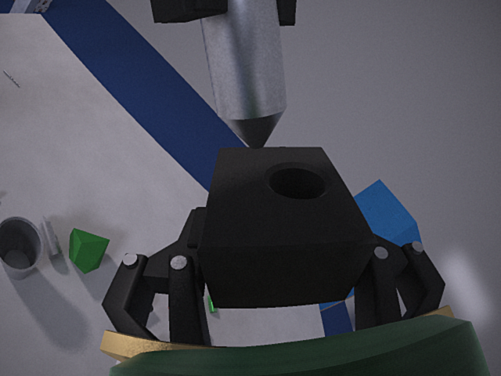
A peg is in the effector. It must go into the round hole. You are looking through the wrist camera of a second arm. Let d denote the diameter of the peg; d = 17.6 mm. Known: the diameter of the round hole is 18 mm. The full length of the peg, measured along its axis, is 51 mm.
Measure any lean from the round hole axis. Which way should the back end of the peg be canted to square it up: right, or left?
It should be canted right.
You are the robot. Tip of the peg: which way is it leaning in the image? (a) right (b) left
a
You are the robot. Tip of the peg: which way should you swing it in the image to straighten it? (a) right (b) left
b
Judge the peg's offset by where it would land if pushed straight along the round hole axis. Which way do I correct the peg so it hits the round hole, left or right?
right
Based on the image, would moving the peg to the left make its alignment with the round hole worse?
Yes
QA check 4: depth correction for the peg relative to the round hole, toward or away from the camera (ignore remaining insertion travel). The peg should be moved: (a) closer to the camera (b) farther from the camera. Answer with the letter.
b
